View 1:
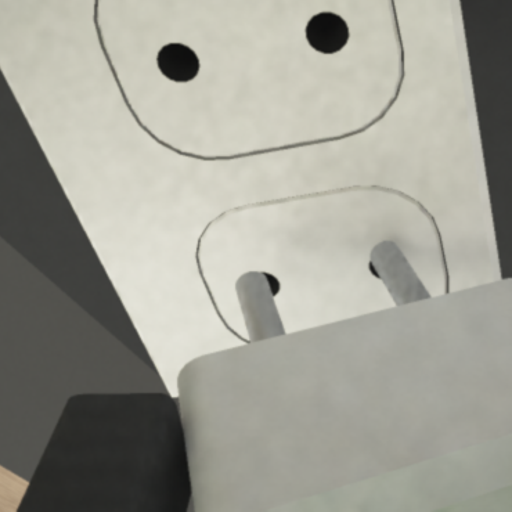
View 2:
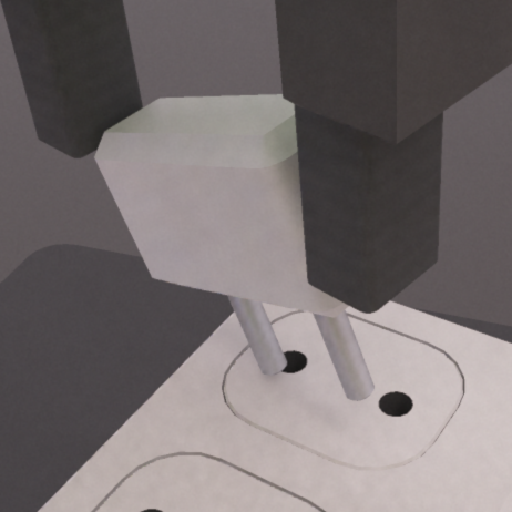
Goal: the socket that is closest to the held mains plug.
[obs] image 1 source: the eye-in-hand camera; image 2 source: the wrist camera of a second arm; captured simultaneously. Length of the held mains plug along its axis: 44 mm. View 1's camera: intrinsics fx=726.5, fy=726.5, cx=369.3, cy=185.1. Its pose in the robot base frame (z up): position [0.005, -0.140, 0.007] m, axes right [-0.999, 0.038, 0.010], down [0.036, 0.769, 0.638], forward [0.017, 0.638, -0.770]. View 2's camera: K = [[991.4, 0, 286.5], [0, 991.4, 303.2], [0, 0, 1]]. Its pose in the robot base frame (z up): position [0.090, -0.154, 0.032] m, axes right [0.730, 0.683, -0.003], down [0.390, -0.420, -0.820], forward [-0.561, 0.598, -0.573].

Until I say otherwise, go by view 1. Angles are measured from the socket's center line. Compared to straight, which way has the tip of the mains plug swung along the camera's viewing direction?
Away from the camera
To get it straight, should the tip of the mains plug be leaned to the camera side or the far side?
Lean it 5.7° to the camera side.
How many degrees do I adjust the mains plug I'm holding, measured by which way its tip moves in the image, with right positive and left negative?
18.9°
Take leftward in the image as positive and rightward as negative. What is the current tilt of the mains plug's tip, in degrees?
18.9°
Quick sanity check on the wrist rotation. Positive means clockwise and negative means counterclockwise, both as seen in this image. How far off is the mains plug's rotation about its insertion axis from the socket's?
10.0°
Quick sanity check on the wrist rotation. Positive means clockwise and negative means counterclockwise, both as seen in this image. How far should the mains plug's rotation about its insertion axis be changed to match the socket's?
-10.0°
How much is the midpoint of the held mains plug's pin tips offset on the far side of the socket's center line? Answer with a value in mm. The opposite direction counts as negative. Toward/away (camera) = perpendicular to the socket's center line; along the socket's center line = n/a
-6
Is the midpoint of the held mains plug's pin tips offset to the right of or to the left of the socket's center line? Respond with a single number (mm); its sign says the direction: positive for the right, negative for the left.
-1
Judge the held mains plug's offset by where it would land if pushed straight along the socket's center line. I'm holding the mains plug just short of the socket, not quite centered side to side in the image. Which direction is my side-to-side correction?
Rightward.
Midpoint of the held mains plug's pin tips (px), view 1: [318, 266]
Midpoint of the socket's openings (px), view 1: [324, 276]
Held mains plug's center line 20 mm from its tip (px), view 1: [363, 363]
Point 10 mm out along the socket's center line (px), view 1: [319, 322]
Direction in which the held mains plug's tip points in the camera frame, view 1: [-0.32, -0.46, 0.83]
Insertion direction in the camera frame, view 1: [0.02, -0.54, 0.84]
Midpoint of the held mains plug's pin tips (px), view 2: [316, 380]
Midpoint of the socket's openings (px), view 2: [342, 382]
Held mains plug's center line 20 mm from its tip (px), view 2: [269, 269]
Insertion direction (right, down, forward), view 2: [0.07, 0.75, 0.66]
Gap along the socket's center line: 5 mm
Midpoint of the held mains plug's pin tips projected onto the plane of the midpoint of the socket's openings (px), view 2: [317, 403]
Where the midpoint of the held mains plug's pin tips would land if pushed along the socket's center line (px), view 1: [321, 244]
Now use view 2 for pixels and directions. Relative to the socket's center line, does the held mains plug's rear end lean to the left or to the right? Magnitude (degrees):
Left, 15.7°
